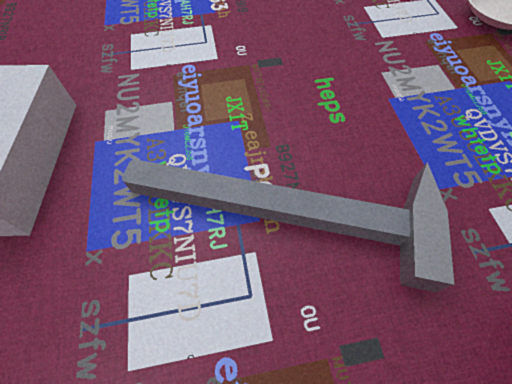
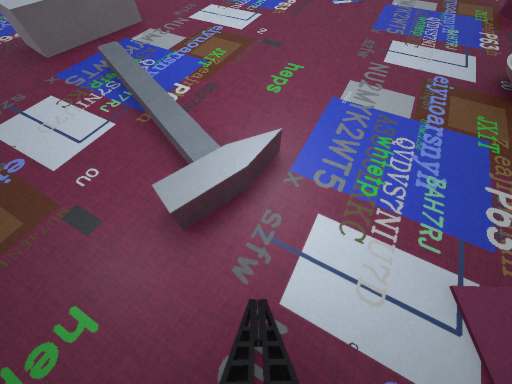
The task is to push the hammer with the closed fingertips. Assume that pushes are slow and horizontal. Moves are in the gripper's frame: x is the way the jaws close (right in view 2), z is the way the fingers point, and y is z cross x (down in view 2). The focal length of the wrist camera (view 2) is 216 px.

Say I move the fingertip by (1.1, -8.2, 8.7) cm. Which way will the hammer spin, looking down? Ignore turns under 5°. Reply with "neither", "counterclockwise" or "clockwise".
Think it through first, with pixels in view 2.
The push goes from (257, 302) to (268, 137).
In view 2, it goes mostly up.
The center of mass is at (206, 163).
The push's line passes right of the center of mass.
Pushing up, right of the center of mass, turns it counterclockwise.
Answer: counterclockwise

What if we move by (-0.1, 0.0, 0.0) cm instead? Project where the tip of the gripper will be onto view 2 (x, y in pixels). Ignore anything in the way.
(255, 302)

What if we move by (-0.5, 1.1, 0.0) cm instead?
(247, 320)

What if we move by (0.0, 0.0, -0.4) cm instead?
(257, 309)

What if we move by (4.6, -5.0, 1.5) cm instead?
(342, 198)
